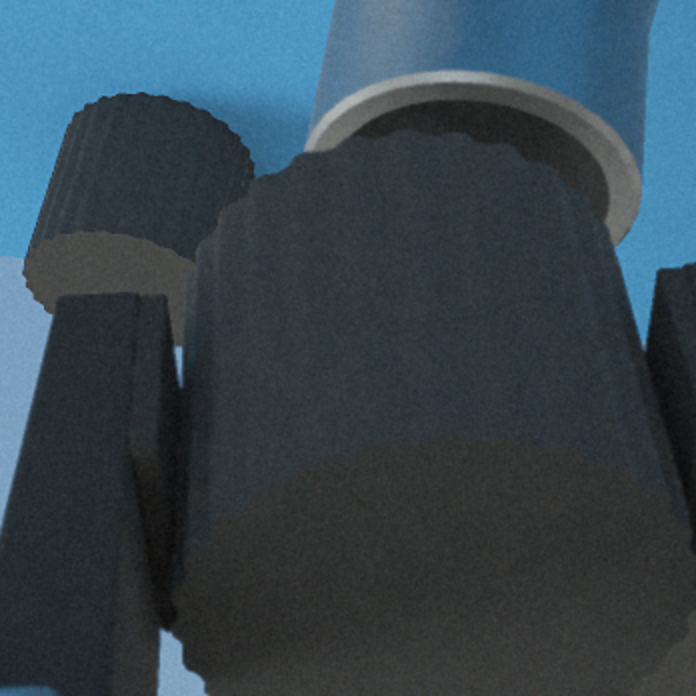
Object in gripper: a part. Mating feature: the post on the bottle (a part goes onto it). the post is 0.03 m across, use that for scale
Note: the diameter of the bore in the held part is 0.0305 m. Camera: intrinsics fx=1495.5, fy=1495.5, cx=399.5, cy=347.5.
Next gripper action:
Swing the part's rear end 10° left and 14° away from the camera, pivoting on its leading end. Move the part 4.2 mm right and 0.9 mm away from the camera. Then push it straight on.
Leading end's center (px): (403, 309)
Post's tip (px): (469, 195)
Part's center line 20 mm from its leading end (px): (424, 492)
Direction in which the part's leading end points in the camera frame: [-0.07, -0.69, 0.72]
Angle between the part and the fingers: 0°
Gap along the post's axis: 13.5 mm
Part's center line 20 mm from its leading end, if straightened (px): (371, 526)
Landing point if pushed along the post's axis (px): (422, 182)
